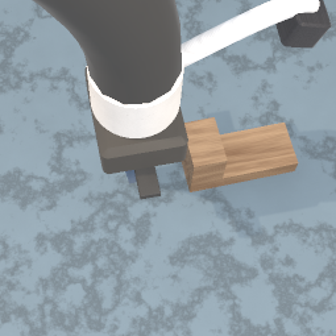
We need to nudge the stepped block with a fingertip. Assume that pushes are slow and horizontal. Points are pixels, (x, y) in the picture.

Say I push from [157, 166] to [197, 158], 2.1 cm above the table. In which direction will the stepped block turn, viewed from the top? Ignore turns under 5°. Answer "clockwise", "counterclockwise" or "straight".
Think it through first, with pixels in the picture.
In the picture, it goes mostly right.
The center of mass is at [224, 155].
The push's line passes through the center of mass.
Pushing right, through the center of mass, slides it with almost no turn.
Answer: straight
